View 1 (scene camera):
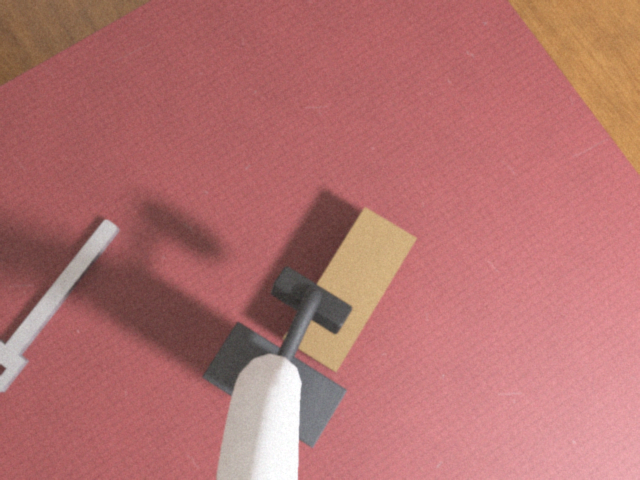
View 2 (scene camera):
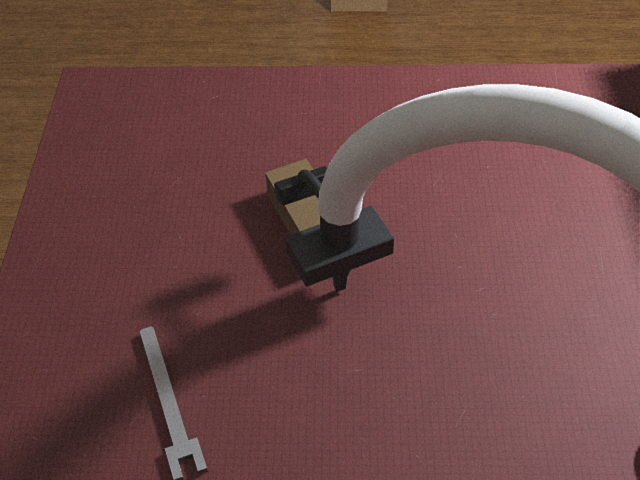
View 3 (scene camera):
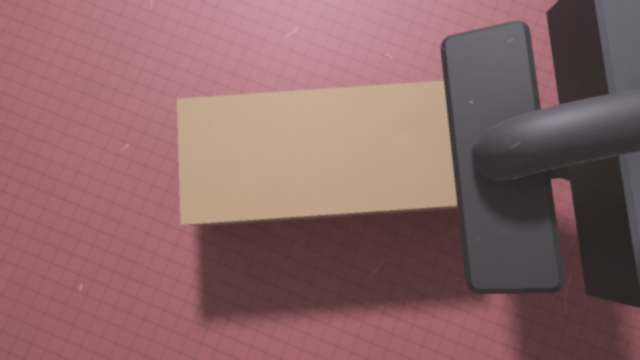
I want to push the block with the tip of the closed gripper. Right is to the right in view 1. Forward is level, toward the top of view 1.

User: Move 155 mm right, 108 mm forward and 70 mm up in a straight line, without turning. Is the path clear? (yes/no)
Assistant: no
